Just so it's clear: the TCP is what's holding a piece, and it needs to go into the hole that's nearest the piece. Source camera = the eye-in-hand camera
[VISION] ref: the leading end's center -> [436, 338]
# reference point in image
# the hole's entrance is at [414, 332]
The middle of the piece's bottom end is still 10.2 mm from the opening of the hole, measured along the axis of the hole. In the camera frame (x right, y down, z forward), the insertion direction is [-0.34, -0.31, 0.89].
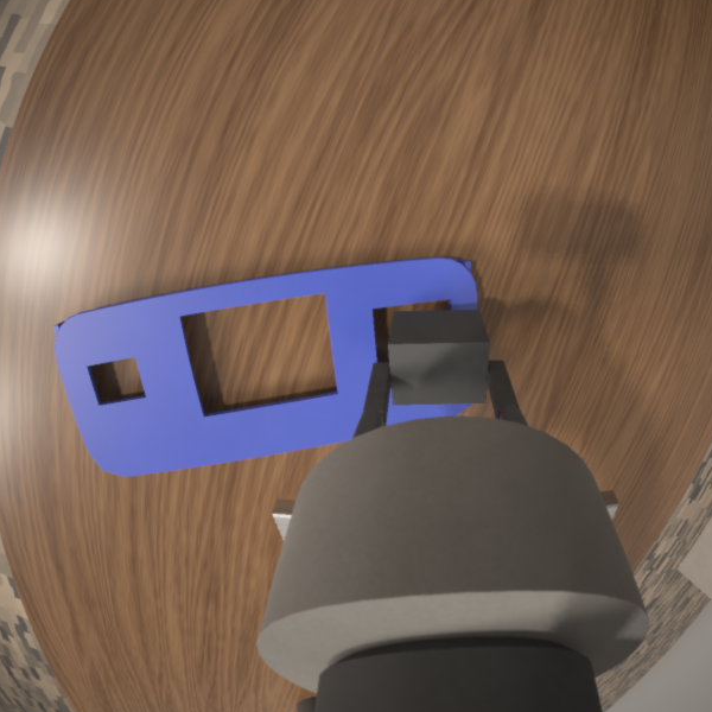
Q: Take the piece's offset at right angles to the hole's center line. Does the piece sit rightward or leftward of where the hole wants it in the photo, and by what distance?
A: Rightward, 7 mm
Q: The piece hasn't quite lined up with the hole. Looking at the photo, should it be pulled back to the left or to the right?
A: It should be pulled back to the left.
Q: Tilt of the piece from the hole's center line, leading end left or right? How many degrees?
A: 19° right
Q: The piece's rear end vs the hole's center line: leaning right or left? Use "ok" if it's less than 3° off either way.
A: left
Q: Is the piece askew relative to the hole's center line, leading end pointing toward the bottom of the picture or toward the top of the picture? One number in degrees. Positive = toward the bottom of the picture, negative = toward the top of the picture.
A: -9
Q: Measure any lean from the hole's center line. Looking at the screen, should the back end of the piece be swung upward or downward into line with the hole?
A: upward
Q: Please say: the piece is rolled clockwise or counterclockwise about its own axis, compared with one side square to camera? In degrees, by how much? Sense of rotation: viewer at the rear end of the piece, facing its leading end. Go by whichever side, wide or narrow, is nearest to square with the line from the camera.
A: 3° clockwise
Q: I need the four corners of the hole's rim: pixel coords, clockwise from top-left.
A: [372, 308], [451, 298], [452, 354], [377, 367]
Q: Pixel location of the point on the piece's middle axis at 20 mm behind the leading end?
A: [438, 359]
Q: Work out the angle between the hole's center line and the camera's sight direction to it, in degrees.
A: 24
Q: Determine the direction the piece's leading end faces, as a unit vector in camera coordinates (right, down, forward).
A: [0.00, -0.48, 0.88]
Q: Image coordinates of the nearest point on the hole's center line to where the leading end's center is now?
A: [421, 338]
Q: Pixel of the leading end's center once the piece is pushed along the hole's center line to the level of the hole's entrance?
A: [429, 332]
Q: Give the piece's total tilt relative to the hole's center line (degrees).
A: 22
